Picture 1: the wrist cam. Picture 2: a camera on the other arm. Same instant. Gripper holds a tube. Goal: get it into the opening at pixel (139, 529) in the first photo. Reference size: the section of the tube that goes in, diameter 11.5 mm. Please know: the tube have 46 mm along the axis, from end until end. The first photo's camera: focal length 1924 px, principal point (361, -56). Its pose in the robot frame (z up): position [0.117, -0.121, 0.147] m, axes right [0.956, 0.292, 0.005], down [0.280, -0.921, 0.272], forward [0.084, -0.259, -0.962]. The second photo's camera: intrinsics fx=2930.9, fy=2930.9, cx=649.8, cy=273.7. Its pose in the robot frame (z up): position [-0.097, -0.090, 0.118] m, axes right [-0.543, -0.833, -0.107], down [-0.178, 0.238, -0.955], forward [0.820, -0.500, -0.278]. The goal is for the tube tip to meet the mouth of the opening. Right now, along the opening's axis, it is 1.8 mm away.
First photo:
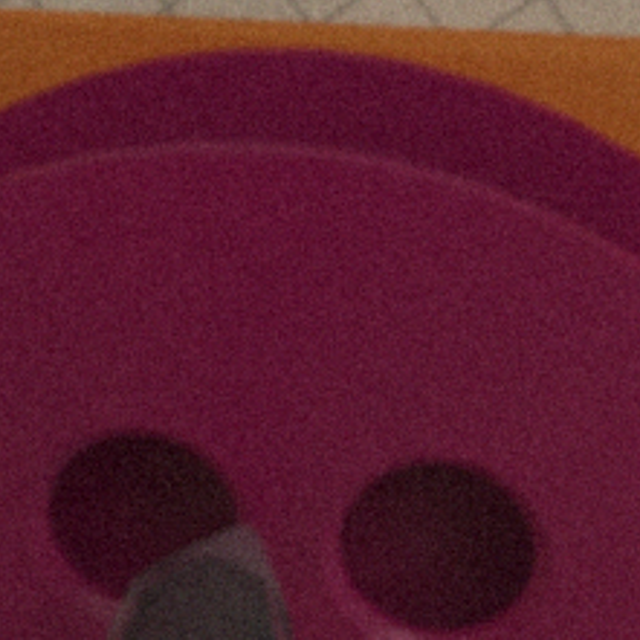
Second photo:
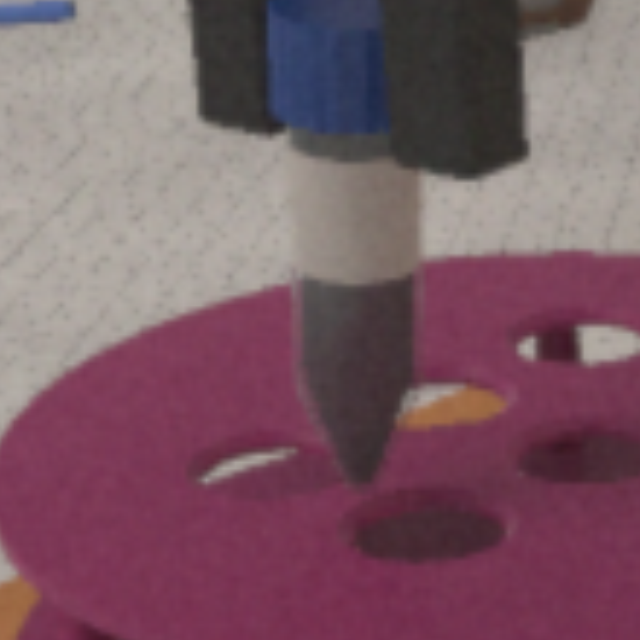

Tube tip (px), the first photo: (242, 543)
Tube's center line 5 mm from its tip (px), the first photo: (226, 584)
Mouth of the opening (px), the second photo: (428, 523)
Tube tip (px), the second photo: (360, 486)
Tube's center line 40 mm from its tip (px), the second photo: (353, 68)
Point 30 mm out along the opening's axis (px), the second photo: (407, 206)
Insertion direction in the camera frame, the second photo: [0.03, 0.94, 0.34]
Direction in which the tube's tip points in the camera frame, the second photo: [-0.02, 0.92, 0.39]
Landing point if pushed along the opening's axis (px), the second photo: (362, 504)
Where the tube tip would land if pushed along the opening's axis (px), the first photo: (246, 529)
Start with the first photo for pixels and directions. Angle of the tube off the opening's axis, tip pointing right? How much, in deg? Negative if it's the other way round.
3.9
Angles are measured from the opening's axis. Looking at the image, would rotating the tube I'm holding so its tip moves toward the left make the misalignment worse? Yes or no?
No
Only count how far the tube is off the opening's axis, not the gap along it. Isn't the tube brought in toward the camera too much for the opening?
Yes
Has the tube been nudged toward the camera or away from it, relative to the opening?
Toward it
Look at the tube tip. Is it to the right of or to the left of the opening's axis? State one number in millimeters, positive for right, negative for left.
7.3
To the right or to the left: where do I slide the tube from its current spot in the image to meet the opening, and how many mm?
To the left, 7.3 mm
